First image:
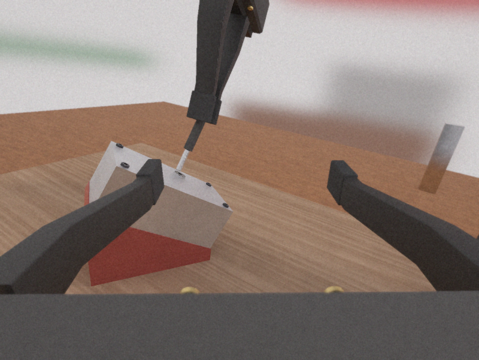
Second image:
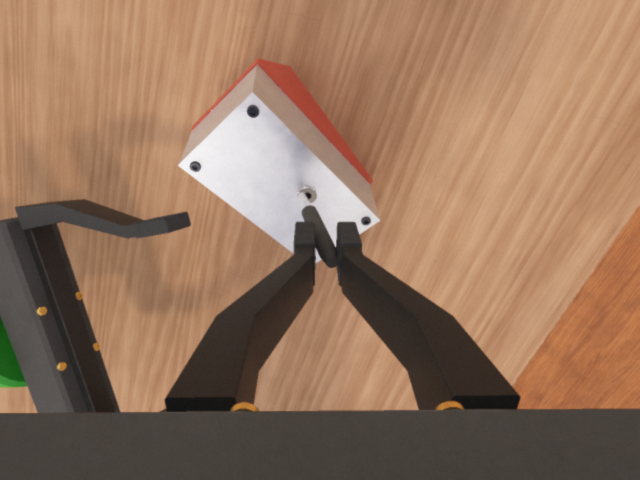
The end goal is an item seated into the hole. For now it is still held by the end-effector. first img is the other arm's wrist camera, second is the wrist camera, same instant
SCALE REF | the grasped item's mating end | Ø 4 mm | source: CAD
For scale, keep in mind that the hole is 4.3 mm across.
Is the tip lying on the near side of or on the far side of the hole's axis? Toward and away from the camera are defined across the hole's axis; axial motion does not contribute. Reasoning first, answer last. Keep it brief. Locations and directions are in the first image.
The first image: tip at [178, 170], hole at [180, 173]
The second image: tip at [301, 195], hole at [307, 196]
Let g be the gap along the axis, d the offset away from the first image's camera, and s the offset to the right in the first image
s ≈ -2.6 mm
In the first image it looks 1.5 mm out along the axis: 0.97 g + 0.23 d = 1.5
In the second image it looks -2.8 mm across the axis (right is positive): 0.97 d + 0.26 s = -2.8
Solving: g = 2.1 mm, d = -2.2 mm
So: Near side
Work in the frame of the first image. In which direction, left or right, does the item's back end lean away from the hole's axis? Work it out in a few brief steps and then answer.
Tip at [178, 170]
30 mm back along its center line: [194, 135]
If it were straight, that would be at [197, 137]
The difference has a component of 3.7 px left
At about 1.32 px/mm, that's 3.7 / 1.32 = 2.8 mm
Its back end leans asin(2.8 / 30) = 5° that way, so its tip points right
So: Left
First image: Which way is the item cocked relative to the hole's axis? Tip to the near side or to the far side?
Near side
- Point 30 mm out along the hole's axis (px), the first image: [199, 141]
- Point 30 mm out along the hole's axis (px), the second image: [309, 235]
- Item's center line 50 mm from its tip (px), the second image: [327, 250]
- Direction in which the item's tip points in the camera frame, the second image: [-0.23, -0.53, 0.81]
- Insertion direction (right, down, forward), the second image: [-0.06, -0.67, 0.74]
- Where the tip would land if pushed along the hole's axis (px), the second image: [301, 193]
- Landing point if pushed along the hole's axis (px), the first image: [176, 172]
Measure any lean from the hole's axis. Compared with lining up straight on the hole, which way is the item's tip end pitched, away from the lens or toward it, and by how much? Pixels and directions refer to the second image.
Away from the lens, 9°
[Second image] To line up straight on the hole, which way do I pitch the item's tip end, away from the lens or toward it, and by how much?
Toward the lens, 9°
